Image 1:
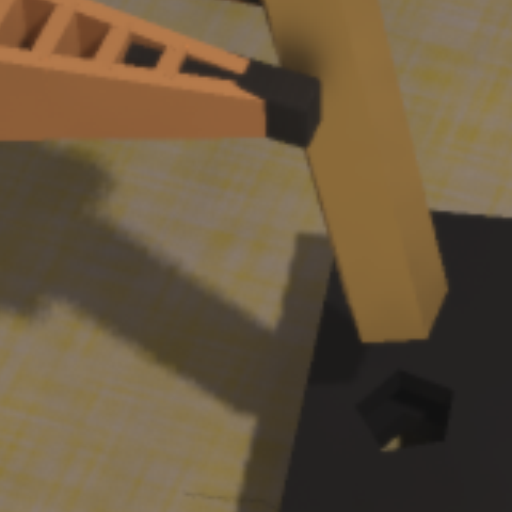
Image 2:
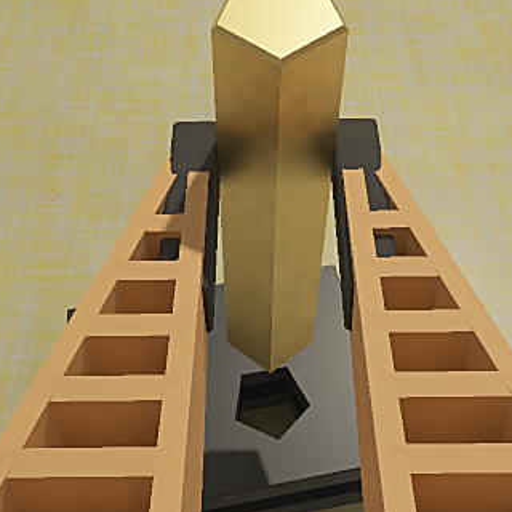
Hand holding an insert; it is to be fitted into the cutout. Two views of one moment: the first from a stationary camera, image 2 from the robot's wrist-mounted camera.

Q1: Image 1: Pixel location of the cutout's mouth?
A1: (407, 411)
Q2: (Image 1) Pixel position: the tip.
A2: (396, 308)
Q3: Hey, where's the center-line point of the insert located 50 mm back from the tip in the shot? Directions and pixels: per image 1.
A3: (347, 123)
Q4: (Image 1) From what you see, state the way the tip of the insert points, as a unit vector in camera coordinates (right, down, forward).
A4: [0.07, 0.55, 0.83]
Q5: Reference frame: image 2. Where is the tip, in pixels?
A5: (269, 330)
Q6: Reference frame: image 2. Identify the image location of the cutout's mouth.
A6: (270, 400)
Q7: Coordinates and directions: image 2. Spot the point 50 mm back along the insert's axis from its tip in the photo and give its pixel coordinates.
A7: (273, 207)
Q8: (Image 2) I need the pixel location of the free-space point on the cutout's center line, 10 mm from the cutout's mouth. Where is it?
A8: (270, 380)
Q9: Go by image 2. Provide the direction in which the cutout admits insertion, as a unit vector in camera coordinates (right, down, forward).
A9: [0.02, 0.74, 0.67]
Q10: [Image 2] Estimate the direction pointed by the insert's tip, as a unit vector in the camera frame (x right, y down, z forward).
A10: [0.00, 0.68, 0.74]
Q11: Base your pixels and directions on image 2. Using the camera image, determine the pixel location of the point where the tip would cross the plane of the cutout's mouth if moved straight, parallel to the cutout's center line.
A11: (270, 400)
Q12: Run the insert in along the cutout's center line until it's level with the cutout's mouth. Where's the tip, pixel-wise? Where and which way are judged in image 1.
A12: (407, 411)
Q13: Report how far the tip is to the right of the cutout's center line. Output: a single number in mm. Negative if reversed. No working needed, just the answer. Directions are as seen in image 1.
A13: 0
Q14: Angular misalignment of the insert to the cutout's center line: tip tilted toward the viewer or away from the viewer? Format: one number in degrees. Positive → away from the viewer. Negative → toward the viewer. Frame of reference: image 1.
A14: -1.4
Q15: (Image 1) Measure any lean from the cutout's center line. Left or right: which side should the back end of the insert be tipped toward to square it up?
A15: Right
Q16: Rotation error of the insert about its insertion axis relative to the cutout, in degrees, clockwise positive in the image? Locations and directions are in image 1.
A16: +10.6
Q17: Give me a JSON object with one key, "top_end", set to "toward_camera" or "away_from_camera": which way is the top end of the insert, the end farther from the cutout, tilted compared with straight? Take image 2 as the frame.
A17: {"top_end": "toward_camera"}
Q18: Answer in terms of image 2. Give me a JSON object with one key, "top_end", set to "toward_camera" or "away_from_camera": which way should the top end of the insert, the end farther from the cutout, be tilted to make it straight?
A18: {"top_end": "away_from_camera"}
